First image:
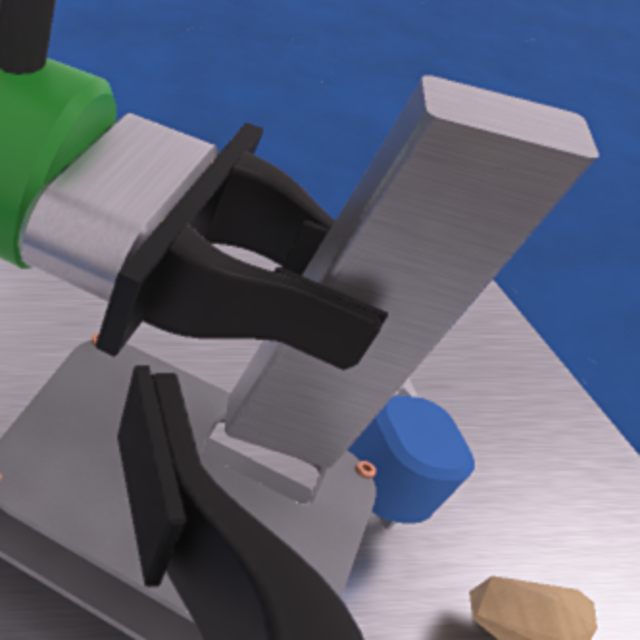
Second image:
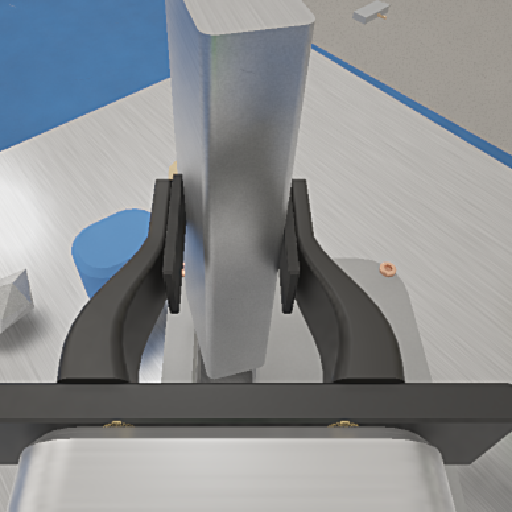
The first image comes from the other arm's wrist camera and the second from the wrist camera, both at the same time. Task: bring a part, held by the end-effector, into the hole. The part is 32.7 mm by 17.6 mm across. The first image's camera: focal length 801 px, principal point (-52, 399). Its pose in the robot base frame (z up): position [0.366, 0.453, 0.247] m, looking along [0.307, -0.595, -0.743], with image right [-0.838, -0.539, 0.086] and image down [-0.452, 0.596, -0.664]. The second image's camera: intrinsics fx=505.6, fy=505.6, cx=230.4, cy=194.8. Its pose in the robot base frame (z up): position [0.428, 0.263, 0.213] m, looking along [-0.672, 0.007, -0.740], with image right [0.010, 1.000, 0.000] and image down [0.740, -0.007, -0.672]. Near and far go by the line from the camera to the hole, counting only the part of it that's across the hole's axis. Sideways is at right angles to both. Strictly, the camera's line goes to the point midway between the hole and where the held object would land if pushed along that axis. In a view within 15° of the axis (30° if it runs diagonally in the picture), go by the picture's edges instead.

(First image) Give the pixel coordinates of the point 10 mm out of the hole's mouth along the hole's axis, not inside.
(276, 437)
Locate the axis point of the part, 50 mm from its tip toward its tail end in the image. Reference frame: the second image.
(225, 214)
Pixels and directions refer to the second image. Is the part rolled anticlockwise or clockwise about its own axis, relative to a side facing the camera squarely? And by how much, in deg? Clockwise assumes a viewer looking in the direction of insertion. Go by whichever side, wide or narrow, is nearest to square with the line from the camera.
anticlockwise, 16.2°
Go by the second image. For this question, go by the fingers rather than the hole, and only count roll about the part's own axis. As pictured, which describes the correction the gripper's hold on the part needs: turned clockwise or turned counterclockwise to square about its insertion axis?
It needs to be turned clockwise.
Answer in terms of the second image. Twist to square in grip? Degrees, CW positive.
+15.7°
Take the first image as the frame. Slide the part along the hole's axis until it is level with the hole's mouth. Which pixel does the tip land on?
(263, 456)
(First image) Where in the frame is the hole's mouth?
(263, 457)
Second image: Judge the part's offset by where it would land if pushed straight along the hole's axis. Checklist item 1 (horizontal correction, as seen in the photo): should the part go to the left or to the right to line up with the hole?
Right
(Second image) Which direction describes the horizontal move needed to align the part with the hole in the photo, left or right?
Right
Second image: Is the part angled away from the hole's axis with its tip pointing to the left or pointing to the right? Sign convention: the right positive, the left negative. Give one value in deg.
-1.3
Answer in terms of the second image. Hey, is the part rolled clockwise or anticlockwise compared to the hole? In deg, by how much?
anticlockwise, 15.6°
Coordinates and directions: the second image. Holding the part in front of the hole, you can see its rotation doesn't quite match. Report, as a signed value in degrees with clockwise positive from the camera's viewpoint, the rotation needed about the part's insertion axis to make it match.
+15.6 degrees
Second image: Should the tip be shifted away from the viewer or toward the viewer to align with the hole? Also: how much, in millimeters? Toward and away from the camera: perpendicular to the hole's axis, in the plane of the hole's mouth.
away, 0.1 mm
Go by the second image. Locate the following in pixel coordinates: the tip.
(223, 324)
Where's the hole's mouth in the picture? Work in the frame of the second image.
(225, 342)
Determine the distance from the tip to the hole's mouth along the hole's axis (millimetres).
12.7 mm
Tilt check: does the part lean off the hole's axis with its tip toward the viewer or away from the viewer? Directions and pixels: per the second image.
toward
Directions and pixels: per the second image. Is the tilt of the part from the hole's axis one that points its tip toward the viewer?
yes
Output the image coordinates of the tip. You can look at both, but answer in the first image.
(279, 430)
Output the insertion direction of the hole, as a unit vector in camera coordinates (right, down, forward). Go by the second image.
[0.00, 0.67, 0.74]
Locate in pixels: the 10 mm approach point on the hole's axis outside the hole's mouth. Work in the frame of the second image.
(225, 328)
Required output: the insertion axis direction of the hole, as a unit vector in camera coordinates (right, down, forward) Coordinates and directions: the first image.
[-0.09, 0.66, 0.74]
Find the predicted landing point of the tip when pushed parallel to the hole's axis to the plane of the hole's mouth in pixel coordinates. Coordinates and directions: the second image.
(223, 343)
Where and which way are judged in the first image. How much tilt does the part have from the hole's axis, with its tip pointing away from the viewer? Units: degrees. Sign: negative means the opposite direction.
1.1
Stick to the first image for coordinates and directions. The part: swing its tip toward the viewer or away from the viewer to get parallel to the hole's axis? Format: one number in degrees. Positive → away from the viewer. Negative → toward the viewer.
-1.1
